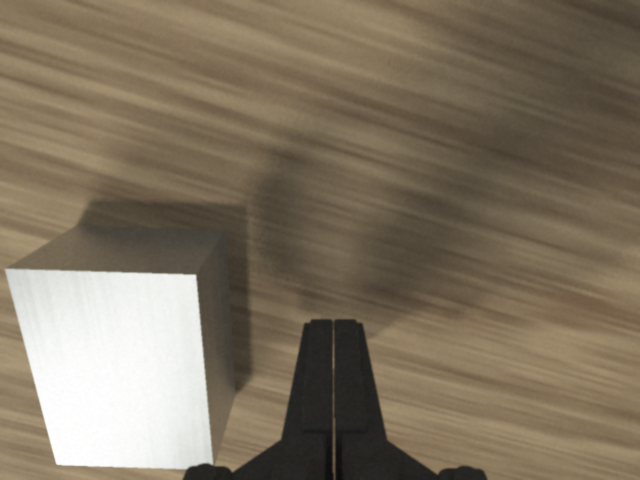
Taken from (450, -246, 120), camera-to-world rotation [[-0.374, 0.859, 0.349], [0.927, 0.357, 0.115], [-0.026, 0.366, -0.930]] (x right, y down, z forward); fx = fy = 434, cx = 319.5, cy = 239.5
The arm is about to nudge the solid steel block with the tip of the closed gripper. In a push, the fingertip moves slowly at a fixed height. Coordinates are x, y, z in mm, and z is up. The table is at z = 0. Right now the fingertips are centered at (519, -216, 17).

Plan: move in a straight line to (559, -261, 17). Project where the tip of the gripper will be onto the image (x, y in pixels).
(146, 408)

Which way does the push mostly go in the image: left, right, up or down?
left

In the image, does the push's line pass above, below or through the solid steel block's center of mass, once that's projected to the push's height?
Below it

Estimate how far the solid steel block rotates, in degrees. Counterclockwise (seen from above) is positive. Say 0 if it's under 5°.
-34
